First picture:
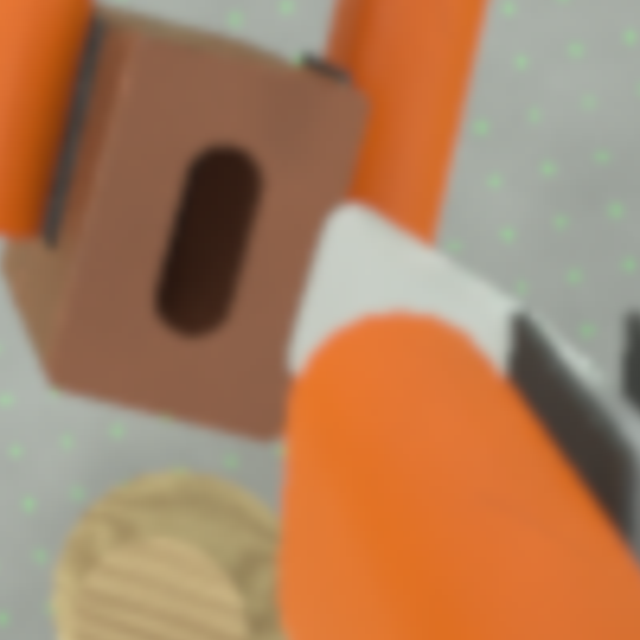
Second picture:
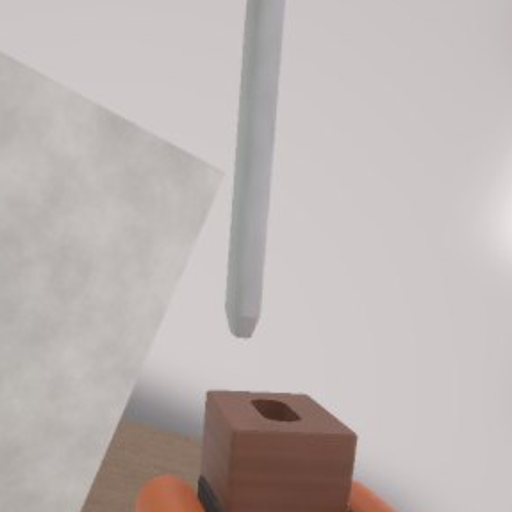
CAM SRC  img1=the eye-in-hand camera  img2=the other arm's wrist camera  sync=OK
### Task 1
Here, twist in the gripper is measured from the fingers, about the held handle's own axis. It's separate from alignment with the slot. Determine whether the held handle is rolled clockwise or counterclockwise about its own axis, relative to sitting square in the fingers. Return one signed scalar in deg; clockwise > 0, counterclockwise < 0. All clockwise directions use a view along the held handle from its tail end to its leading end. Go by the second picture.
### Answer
14

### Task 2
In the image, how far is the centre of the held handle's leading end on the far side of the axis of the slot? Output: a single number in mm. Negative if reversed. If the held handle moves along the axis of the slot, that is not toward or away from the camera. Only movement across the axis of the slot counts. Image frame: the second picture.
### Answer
-1.8

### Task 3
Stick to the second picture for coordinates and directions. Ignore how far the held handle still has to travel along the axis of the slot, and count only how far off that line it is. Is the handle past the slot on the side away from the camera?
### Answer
No

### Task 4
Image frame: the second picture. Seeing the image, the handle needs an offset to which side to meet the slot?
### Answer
The right

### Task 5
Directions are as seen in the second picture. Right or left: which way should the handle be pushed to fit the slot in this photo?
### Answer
It should be pushed to the right.
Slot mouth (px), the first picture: [208, 241]
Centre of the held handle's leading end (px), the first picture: [325, 287]
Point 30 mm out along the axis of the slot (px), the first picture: [268, 300]
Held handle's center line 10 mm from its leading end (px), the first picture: [351, 309]
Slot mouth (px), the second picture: [274, 409]
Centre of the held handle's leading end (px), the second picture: [240, 334]
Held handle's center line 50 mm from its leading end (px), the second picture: [263, 27]
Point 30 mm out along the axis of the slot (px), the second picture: [291, 240]
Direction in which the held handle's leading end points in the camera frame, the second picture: [-0.04, 0.98, 0.22]
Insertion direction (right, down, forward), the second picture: [-0.05, 0.98, 0.22]
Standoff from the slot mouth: 13.4 mm
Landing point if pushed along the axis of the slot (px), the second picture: [233, 408]
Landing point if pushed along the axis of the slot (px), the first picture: [295, 261]

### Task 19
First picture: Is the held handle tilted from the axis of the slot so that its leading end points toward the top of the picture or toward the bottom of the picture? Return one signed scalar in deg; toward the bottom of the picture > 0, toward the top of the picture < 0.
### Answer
0
